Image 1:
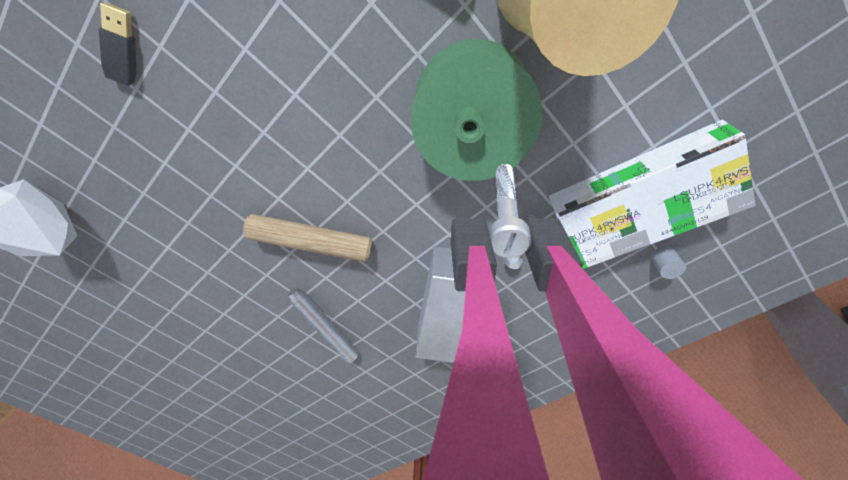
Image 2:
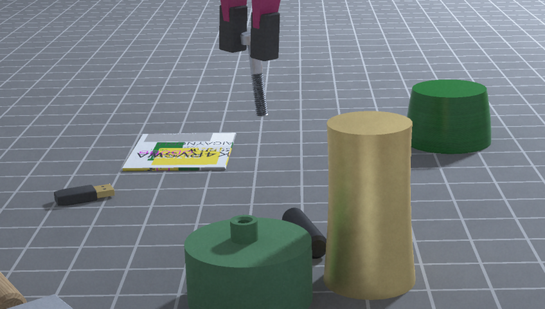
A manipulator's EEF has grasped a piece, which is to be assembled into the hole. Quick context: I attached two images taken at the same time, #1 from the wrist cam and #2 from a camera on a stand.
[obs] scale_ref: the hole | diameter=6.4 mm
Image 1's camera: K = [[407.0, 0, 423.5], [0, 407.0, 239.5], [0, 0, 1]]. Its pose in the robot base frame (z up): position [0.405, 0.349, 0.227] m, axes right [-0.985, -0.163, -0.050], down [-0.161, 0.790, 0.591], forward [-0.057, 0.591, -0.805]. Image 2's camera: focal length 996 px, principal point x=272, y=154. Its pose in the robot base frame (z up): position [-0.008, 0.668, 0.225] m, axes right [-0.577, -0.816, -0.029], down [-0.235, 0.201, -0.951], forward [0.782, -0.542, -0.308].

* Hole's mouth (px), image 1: x=470, y=129
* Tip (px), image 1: x=504, y=171
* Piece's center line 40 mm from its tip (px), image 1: x=509, y=243
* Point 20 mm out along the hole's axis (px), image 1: x=471, y=146
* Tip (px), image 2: x=261, y=115
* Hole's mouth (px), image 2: x=243, y=219
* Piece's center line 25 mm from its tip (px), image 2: x=255, y=64
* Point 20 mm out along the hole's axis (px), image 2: x=242, y=182
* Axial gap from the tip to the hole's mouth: 54.5 mm
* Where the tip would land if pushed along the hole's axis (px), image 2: x=265, y=221
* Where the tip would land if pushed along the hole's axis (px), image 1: x=491, y=117
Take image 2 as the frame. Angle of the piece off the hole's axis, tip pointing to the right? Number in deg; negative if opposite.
5
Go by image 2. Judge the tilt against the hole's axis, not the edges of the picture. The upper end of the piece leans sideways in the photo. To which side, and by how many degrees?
Left, 5°
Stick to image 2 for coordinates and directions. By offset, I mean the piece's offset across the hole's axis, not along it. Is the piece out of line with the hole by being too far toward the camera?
Yes
